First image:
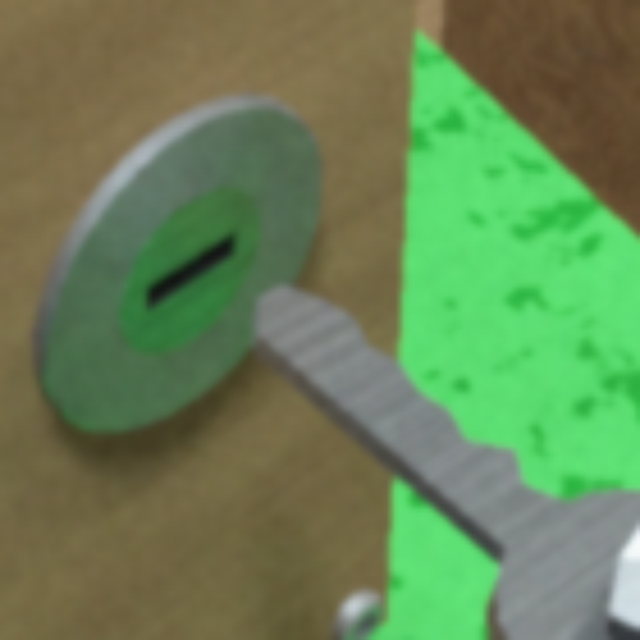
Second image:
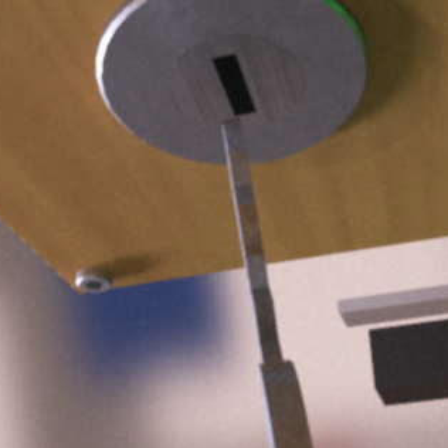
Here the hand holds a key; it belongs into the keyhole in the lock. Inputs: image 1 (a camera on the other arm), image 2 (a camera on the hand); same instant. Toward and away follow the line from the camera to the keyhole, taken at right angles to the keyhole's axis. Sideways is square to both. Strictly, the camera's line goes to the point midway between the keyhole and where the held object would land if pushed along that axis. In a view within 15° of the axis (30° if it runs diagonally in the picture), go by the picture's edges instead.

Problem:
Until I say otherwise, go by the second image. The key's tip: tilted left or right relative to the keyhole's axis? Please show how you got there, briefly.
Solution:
Tip at [231, 127]
30 mm back along its center line: [278, 398]
If it were straight, that would be at [245, 404]
The difference has a component of 32.8 px right
At about 10.86 px/mm, that's 32.8 / 10.86 = 3.0 mm
Its rear end leans asin(3.0 / 30) = 6° that way, so its tip points left
=> Left
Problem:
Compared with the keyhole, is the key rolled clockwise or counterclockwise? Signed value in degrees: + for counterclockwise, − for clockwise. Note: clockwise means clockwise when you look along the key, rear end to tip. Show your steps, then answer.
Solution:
Across its tip, its midline runs from [223, 128] to [240, 126]
Matched to the keyhole, that would run from [223, 129] to [240, 124]
So it's rolled about 11° clockwise
=> -11
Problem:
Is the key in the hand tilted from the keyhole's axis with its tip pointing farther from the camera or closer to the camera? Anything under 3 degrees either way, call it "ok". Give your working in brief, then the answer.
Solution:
Tip at [231, 127]
30 mm back along its center line: [278, 398]
If it were straight, that would be at [245, 404]
The difference has a component of 2.5 px closer to the camera
At about 3.37 px/mm, that's 2.5 / 3.37 = 0.7 mm
Its rear end leans asin(0.7 / 30) = 1° that way, so its tip points farther from the camera
=> ok
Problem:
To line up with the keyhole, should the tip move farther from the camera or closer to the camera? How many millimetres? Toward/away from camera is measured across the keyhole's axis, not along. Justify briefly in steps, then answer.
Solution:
The second image: tip at [231, 127], keyhole at [235, 86]
The first image: tip at [268, 299], keyhole at [191, 270]
Let g be the gap along the axis, d the offset away from the second image's camera, and s the offset to the right in the second image
s ≈ -0.6 mm
In the second image it looks 3.8 mm out along the axis: 0.77 g + 0.64 d = 3.8
In the first image it looks 6.0 mm out along the axis: 0.84 g - 0.41 d + 0.37 s = 6.0
Solving: g = 6.5 mm, d = -1.9 mm
=> Farther, 1.9 mm
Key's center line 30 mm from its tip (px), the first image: [562, 550]
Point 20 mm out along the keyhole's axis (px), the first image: [376, 409]
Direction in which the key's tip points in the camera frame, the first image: [-0.72, -0.49, 0.50]
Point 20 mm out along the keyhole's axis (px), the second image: [243, 253]
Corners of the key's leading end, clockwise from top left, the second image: [222, 120], [239, 117], [241, 134], [224, 136]
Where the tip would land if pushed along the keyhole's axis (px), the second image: [229, 74]
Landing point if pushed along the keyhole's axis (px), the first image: [210, 256]
